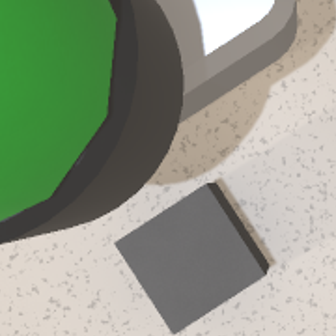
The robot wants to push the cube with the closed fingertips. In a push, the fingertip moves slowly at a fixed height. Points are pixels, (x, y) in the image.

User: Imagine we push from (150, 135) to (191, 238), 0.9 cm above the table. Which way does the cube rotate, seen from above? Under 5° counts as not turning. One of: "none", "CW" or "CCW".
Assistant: none
